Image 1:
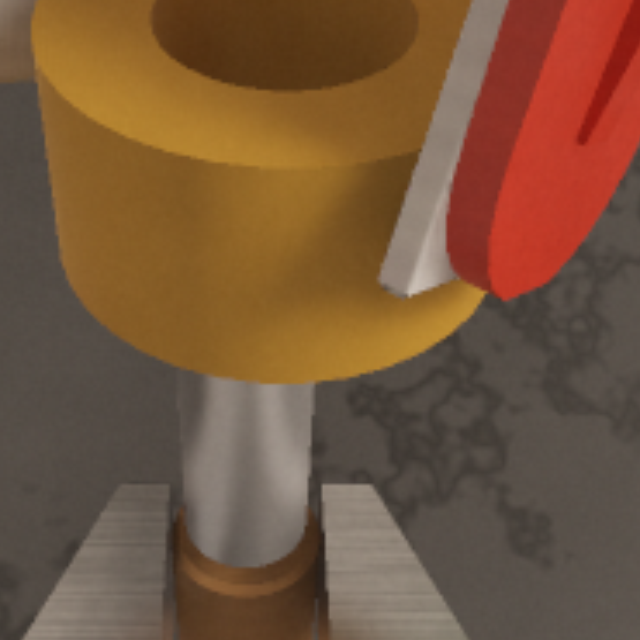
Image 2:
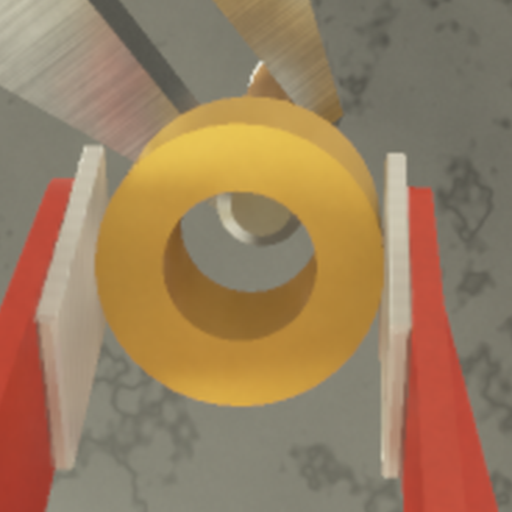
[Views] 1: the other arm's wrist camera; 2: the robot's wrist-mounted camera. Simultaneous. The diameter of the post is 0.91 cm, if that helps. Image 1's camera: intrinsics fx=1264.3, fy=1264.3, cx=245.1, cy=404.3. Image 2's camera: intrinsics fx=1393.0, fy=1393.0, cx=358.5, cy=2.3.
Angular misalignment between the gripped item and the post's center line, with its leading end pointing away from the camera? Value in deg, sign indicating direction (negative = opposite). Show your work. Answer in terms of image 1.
Leading end at (278, 230)
10 mm back along its center line: (282, 86)
If it were straight, that would be at (282, 86)
The difference has a component of 0.2 px away from the camera
At about 10.3 px/mm, that's 0.2 / 10.3 = 0.0 mm
Its rear end leans asin(0.0 / 10) = 0° that way
Answer: 0
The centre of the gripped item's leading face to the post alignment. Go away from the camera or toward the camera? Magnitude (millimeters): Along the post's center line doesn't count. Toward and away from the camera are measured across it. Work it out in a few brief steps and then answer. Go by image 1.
Image 1: leading end at (278, 230), post at (245, 241)
Image 2: leading end at (250, 224), post at (261, 206)
Let g be the gap along the axis, d the offset away from image 1's camera, and s the offset to the right in image 1
s ≈ 2.0 mm
In image 1 it looks 0.7 mm out along the axis: 0.77 g + 0.64 d - 0.01 s = 0.7
In image 2 it looks -0.6 mm across the axis (right is positive): 0.76 d - 0.64 s = -0.6
Solving: g = 0.2 mm, d = 0.9 mm
Answer: Toward, 0.9 mm
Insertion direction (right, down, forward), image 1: [0.00, 0.68, 0.73]
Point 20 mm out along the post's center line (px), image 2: (247, 264)
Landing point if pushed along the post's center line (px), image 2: (250, 224)
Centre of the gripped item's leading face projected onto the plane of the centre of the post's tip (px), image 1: (278, 232)
